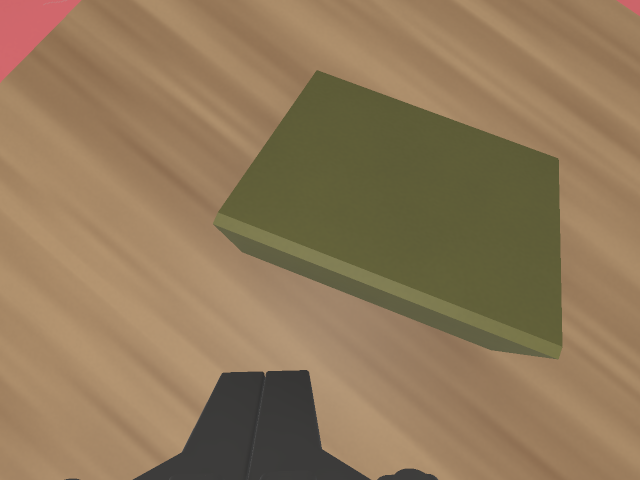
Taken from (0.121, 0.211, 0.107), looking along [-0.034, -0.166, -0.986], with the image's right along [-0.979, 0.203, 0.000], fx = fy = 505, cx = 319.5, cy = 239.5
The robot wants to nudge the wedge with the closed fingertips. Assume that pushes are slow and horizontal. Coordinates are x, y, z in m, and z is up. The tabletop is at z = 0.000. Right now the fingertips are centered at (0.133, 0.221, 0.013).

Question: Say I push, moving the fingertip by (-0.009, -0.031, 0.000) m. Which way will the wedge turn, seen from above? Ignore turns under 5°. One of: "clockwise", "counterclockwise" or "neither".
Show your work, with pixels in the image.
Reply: The push goes from (266, 395) to (280, 219).
In the image, it goes mostly up.
The center of mass is at (397, 222).
The push's line passes left of the center of mass.
Pushing up, left of the center of mass, turns it clockwise.
Answer: clockwise
